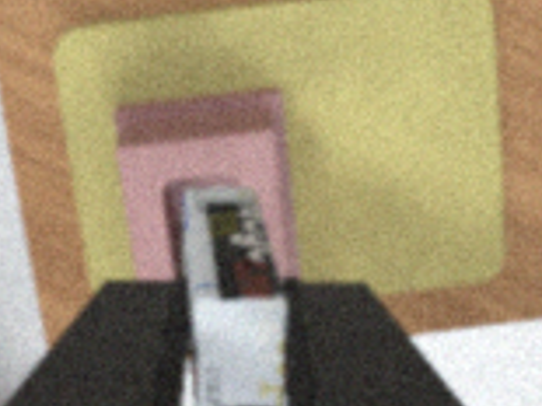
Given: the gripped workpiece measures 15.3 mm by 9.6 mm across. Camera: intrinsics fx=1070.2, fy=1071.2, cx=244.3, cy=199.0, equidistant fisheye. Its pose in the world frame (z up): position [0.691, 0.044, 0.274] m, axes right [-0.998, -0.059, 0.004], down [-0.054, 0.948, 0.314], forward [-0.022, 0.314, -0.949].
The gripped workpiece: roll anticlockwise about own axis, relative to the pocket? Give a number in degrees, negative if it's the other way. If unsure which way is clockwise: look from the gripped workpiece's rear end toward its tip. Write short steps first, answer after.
Across its tip, its midline runs from (183, 242) to (256, 240)
Matched to the pocket, that would run from (184, 246) to (256, 236)
So it's rolled about 7° clockwise
Answer: -7
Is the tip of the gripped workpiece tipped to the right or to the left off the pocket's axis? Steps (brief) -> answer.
Tip at (220, 241)
30 mm back along its center line: (237, 347)
If it were straight, that would be at (215, 340)
The difference has a component of 23.1 px to the right
At about 9.34 px/mm, that's 23.1 / 9.34 = 2.5 mm
Its rear end leans asin(2.5 / 30) = 5° that way, so its tip points to the left
Answer: left
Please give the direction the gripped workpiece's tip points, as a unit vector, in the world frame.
[0.08, -0.03, -1.00]
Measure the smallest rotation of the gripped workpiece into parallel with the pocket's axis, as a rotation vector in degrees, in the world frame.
[2, 5, 0]
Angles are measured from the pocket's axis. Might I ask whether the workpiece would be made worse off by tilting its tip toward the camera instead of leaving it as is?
Yes
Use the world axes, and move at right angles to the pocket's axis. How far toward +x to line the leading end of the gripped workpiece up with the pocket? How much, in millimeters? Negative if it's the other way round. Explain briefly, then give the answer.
Move to the right ≈ -2.1 mm, along [-1.00, 0.02, 0.00]
Move further from the camera ≈ 9.7 mm, along [0.02, 1.00, 0.00]
x: -2.1 × -1.0 + 9.7 × 0.02 = 2.3 mm
Answer: 2.3
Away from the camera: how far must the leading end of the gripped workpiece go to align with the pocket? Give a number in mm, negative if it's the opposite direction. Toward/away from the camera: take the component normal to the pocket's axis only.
9.7
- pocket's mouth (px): (206, 230)
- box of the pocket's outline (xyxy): [160, 172, 252, 286]
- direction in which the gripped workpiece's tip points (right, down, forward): [-0.08, -0.34, 0.93]
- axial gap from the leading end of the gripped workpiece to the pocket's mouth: 30.4 mm
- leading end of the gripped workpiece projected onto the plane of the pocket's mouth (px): (223, 174)
